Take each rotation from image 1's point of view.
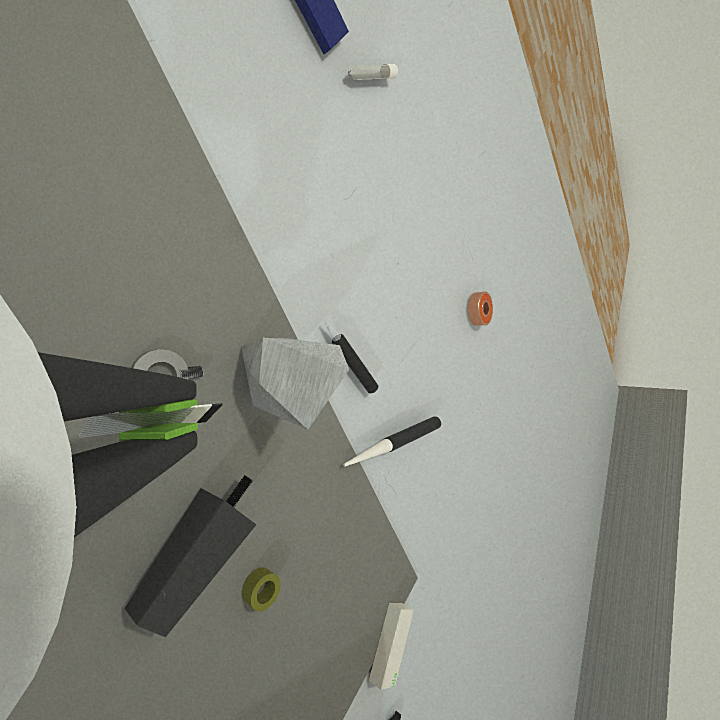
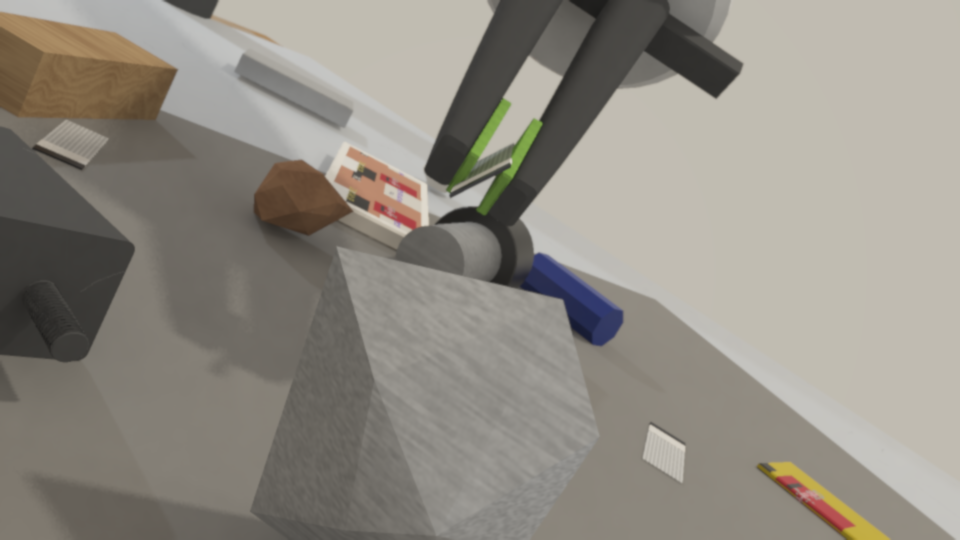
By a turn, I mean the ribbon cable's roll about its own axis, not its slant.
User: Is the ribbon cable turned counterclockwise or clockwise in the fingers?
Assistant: counterclockwise
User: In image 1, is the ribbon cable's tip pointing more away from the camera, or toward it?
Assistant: away
